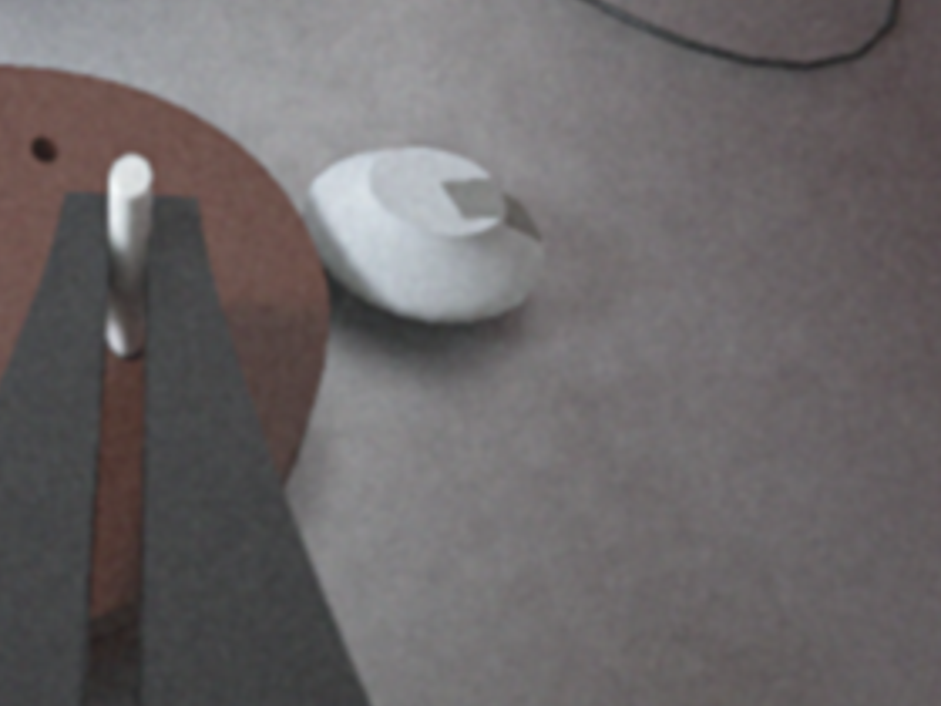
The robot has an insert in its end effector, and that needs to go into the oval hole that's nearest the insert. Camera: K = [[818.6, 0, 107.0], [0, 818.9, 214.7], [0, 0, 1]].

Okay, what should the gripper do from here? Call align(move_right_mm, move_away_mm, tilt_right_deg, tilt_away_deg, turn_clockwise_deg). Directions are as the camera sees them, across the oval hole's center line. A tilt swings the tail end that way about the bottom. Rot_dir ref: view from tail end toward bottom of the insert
align(0.0, 0.2, 0, -1, -21)
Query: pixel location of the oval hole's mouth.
(125, 339)
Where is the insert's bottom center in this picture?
(126, 334)
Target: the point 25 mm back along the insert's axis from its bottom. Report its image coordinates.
(131, 193)
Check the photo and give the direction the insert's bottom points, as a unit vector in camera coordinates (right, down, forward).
[-0.01, 0.74, 0.68]
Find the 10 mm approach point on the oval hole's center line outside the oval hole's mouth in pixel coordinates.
(127, 289)
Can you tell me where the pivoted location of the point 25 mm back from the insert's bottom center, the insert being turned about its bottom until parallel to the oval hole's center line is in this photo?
(131, 194)
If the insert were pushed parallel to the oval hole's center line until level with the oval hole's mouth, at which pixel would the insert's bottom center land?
(126, 340)
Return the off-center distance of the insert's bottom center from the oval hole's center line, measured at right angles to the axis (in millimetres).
0 mm
